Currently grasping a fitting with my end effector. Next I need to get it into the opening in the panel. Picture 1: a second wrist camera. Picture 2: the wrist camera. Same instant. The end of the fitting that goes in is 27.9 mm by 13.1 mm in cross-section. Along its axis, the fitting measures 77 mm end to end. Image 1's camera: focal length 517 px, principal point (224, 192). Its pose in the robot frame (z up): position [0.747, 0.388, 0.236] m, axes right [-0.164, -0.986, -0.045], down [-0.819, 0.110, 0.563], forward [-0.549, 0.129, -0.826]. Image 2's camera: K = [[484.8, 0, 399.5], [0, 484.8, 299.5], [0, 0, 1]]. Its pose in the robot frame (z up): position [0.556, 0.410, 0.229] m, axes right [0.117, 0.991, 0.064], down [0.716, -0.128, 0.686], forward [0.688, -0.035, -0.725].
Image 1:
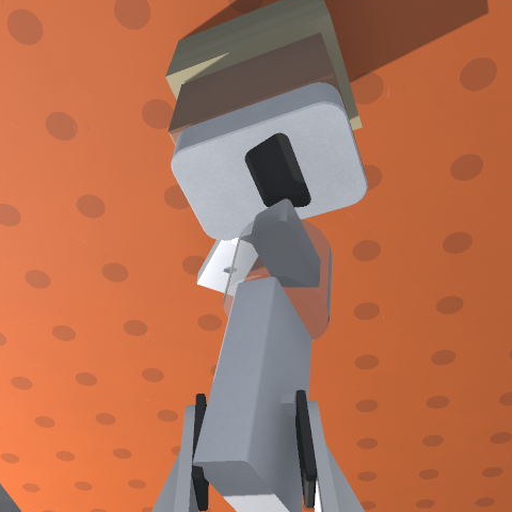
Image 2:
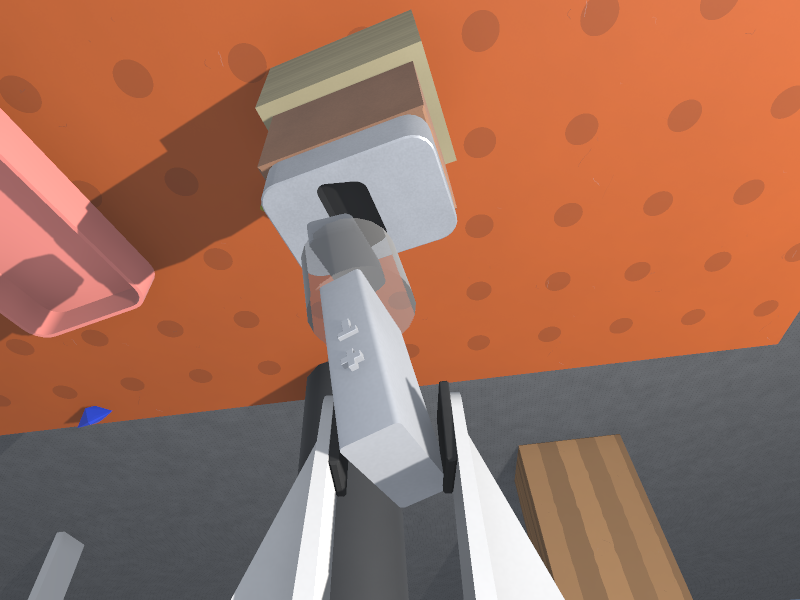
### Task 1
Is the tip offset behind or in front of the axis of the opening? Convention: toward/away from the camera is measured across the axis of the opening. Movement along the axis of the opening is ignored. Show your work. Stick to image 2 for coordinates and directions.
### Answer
Image 2: tip at (347, 247), opening at (355, 216)
Image 1: tip at (286, 234), opening at (277, 176)
Let g be the gap along the axis, d the offset away from image 2's camera, and s the offset to the right in image 2
s ≈ -2.5 mm
In image 2 it looks 9.2 mm out along the axis: 0.55 g + 0.83 d + 0.01 s = 9.2
In image 1 it looks 18.4 mm out along the axis: 0.54 g - 0.83 d - 0.13 s = 18.4
Solving: g = 25.0 mm, d = -5.5 mm
Answer: in front
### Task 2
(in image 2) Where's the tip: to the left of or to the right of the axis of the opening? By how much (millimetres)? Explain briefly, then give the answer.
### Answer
Tip at (347, 247), opening at (355, 216)
Gap along the axis ≈ 25.0 mm
Pushed straight in, it lands at (348, 203)
Its miss has a component of 7.3 px to the left
Scale that way ≈ 2.9 px/mm
Offset = 7.3 / 2.9 = 2.5 mm
Answer: left, 2.5 mm
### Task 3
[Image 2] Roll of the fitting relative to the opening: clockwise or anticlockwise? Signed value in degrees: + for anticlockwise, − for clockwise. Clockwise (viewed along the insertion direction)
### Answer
4
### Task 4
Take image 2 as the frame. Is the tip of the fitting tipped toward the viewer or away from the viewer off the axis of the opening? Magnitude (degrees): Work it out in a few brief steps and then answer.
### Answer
Tip at (347, 247)
50 mm back along its center line: (375, 366)
If it were straight, that would be at (343, 378)
The difference has a component of 10.2 px toward the viewer
At about 2.73 px/mm, that's 10.2 / 2.73 = 3.7 mm
Its rear end leans asin(3.7 / 50) = 4° that way, so its tip points away from the viewer
Answer: away, 4 deg
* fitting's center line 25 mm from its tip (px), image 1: (277, 295)
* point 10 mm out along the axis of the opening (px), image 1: (278, 192)
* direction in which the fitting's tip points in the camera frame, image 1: [0.19, -0.61, 0.77]
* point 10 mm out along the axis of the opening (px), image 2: (355, 233)
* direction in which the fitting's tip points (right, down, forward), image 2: [-0.21, -0.62, 0.75]
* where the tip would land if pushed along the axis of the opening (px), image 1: (282, 189)
